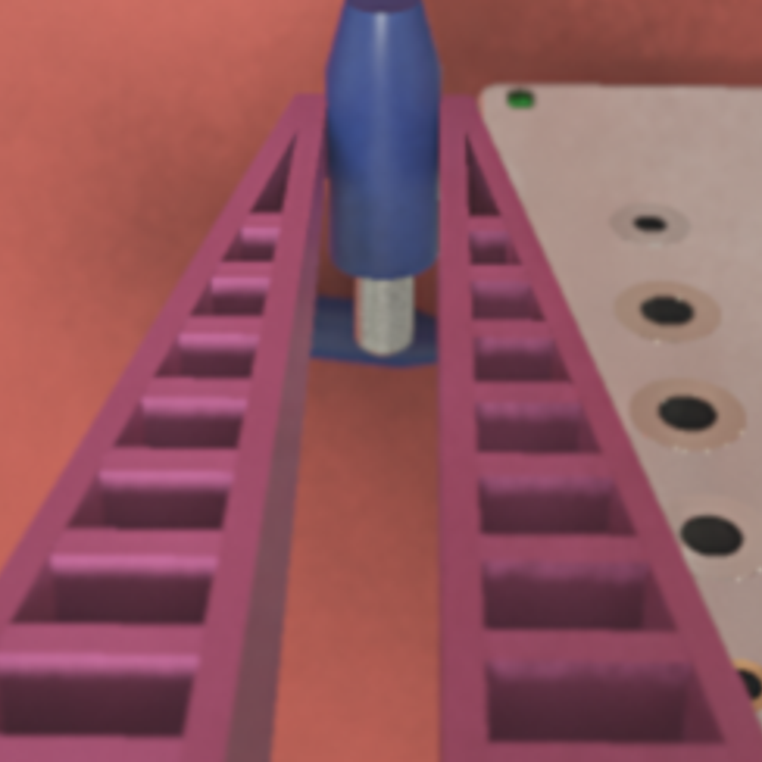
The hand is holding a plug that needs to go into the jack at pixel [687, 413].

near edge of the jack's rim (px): (688, 432)
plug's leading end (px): (383, 343)
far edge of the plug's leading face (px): (385, 331)
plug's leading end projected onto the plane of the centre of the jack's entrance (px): (384, 412)
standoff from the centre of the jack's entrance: 8.7 mm
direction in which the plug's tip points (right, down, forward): [-0.01, 0.87, 0.49]
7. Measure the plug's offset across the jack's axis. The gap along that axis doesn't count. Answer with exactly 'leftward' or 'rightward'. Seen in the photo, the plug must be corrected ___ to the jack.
rightward
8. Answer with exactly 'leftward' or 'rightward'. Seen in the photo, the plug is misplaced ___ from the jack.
leftward
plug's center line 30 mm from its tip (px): (383, 75)
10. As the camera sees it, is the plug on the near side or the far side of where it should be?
the near side
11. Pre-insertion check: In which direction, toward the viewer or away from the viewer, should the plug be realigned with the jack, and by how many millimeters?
Away from the viewer, 2.9 mm
